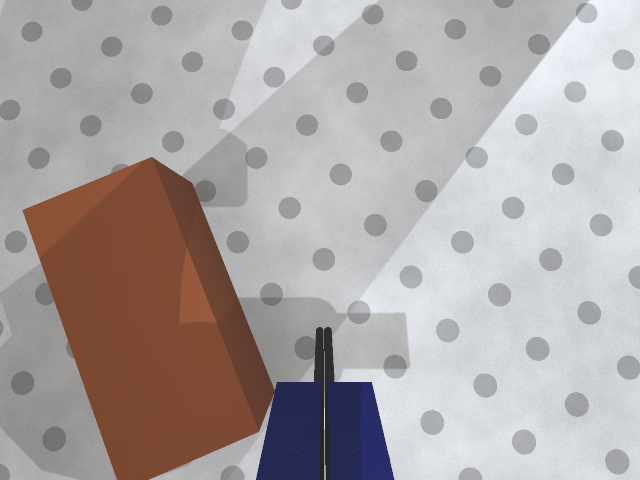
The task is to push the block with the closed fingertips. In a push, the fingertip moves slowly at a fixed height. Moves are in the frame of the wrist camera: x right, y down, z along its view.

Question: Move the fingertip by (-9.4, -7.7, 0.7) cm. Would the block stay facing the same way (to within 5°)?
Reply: No

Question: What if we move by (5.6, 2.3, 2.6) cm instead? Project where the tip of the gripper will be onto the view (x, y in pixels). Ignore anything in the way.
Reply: (435, 369)

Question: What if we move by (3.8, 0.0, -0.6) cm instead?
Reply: (420, 343)

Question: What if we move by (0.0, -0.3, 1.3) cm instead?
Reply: (324, 324)

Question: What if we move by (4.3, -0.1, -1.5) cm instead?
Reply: (437, 347)
